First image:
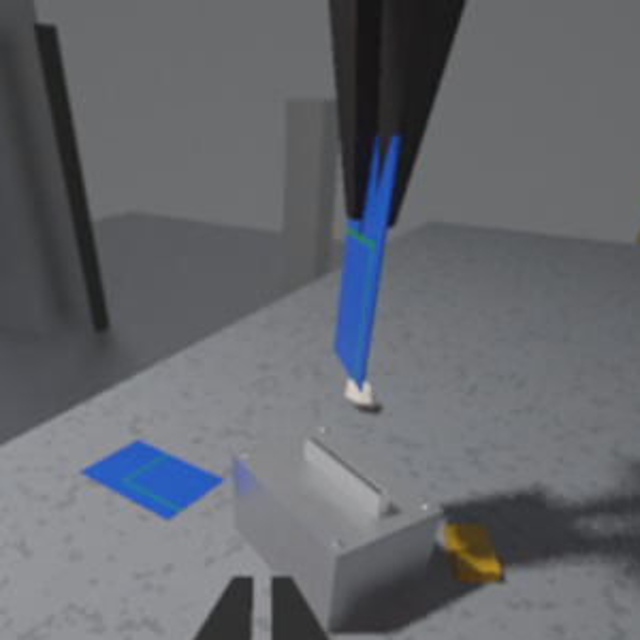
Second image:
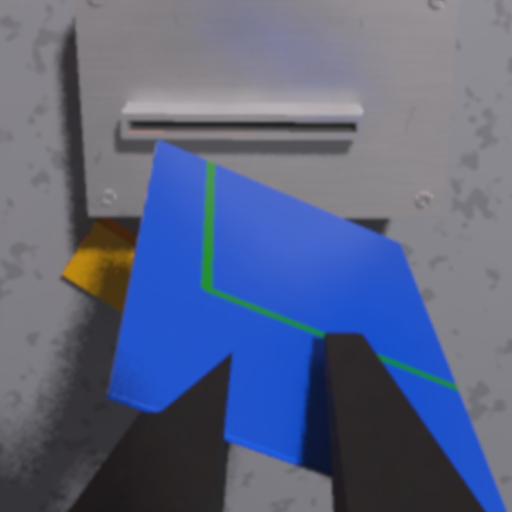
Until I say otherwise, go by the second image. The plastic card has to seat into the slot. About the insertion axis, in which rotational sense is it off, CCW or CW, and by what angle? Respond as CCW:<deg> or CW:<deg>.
CW:25
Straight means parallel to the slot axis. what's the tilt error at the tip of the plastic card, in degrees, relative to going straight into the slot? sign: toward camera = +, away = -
+3°
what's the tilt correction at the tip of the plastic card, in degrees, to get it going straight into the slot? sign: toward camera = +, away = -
-3°
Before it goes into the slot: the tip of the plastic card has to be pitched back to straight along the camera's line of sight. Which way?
Away from the lens
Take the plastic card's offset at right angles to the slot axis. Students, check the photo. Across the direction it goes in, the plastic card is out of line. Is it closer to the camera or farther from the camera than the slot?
Farther
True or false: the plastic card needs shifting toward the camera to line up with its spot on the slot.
True
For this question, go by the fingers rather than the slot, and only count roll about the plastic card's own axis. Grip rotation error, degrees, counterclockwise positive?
-25°
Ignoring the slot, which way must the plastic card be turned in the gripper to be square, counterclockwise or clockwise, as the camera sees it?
It must be turned counterclockwise in the gripper.
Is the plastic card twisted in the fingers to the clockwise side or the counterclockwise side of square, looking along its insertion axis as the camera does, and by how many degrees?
the clockwise side, 25 degrees
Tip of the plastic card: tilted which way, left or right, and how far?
3° to the left
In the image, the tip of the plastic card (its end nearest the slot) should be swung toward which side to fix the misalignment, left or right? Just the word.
right
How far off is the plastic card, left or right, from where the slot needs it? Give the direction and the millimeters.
9 mm right
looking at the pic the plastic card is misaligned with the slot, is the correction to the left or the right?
to the left
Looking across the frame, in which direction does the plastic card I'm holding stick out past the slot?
To the right.
